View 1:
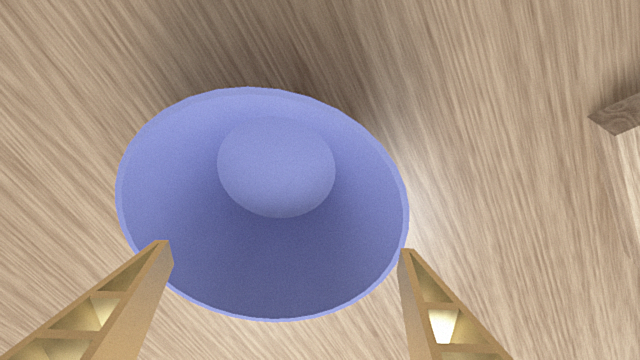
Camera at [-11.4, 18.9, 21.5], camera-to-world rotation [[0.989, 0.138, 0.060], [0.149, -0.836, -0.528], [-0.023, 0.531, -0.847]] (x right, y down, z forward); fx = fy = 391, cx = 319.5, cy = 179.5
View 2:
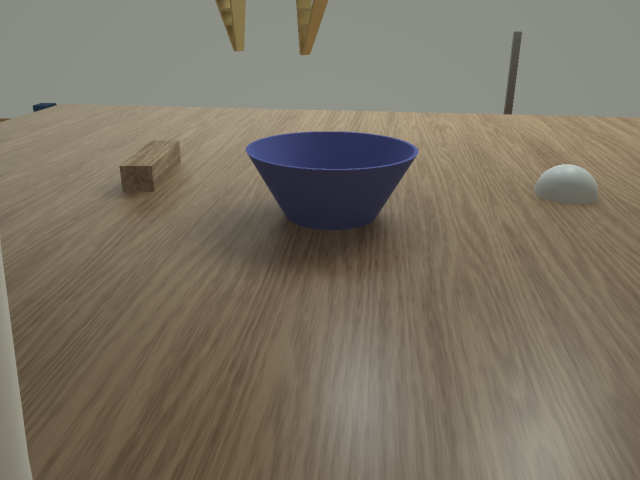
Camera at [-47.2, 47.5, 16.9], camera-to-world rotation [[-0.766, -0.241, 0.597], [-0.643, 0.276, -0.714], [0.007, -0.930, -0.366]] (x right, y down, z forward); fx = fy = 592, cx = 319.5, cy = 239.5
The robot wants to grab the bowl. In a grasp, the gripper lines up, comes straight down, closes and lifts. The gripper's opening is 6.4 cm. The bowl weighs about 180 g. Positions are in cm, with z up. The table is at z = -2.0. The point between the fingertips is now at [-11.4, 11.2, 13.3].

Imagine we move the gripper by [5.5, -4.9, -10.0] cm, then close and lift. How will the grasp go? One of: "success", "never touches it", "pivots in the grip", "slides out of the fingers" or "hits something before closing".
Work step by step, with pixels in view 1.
Open fingertips: [332, 207] and [444, 210]
Their height above the table: 5.3 cm
Way in: clear.
The fingers overlap it by 1.2 cm from their tips.
Width at the pads: 1.0 cm
Once gripped, the pads press on it about 15° from head-on.
Weight: about 180 g
Center of mass: [271, 191], 7.5 cm horizontally from the middle of where it's gripped
That's more twist than the pads can resist.
Answer: pivots in the grip

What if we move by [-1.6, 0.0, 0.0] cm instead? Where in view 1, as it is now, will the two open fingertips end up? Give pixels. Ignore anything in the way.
[113, 245] and [342, 252]

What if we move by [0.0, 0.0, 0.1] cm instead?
[170, 254] and [398, 262]

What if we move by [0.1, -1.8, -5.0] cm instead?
[217, 201] and [371, 206]
